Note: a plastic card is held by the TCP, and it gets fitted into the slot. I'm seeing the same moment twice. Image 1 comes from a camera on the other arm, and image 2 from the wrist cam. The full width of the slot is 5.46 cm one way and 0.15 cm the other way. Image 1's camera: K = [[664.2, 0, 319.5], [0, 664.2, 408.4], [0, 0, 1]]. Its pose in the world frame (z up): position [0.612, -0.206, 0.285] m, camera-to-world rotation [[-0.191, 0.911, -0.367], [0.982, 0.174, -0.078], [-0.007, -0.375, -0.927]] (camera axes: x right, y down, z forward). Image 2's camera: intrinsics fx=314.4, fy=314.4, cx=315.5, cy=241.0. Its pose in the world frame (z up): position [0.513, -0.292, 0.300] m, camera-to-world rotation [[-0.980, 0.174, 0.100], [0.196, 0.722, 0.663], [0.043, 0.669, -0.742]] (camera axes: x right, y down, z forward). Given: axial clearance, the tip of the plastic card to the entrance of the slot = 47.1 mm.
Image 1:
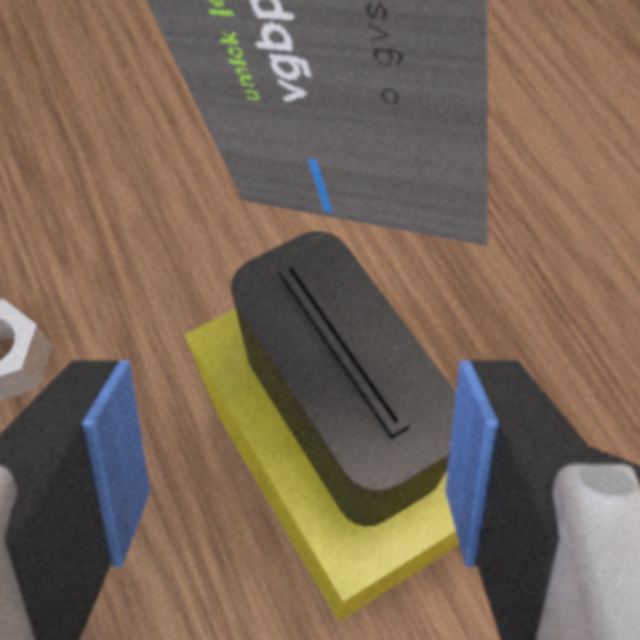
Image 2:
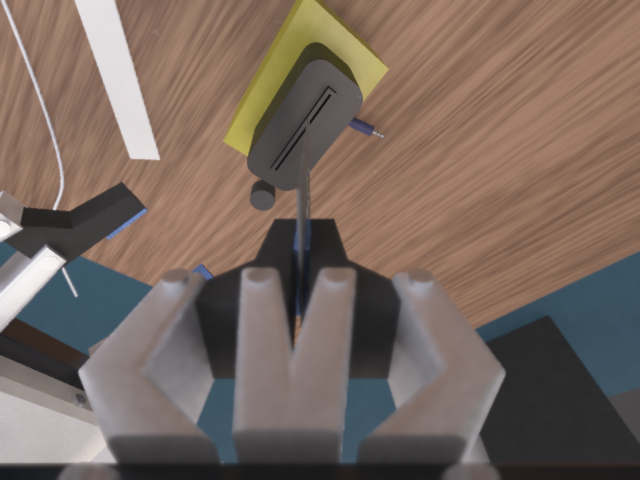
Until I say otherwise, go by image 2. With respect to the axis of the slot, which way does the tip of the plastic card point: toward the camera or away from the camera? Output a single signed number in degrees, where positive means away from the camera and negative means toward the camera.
12.5
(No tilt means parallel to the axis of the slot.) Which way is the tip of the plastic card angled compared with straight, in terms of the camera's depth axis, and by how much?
Away from the camera, 12.5°
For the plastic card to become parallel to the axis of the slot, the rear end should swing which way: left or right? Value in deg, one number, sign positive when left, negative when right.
-2.3
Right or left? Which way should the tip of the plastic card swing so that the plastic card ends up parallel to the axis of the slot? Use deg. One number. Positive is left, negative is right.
2.3
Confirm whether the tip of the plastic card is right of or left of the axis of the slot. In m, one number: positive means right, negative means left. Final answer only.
0.003
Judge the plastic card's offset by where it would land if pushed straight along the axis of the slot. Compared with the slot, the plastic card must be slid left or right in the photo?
Left
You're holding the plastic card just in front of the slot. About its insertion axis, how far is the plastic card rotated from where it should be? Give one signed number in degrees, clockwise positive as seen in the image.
-36.3°
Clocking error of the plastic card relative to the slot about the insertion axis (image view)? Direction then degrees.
CCW 36.3 deg
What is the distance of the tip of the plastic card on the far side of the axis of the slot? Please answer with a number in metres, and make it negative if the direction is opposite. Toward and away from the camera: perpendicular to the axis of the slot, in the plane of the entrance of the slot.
0.001
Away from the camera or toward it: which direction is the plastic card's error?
Away from the camera.
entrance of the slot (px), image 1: (340, 341)
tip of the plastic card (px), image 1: (356, 220)
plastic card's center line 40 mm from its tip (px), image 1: (310, 47)
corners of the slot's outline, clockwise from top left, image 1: (288, 271), (293, 268), (397, 418), (392, 421)
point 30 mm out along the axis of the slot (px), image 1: (343, 279)
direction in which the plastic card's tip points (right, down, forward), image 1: [0.22, 0.41, 0.89]
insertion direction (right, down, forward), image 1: [0.01, 0.37, 0.93]
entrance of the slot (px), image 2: (300, 135)
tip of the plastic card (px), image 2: (309, 180)
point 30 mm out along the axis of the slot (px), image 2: (301, 160)
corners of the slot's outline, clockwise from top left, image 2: (328, 95), (330, 96), (277, 169), (275, 168)
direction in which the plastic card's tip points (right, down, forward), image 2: [0.00, -0.49, 0.87]
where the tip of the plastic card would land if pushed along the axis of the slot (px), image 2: (306, 137)
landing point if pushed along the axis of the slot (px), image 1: (349, 332)
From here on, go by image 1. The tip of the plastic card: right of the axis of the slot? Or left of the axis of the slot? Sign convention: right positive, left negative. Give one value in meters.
0.002
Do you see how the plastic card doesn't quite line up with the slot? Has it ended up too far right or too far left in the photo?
It's ended up too far right.
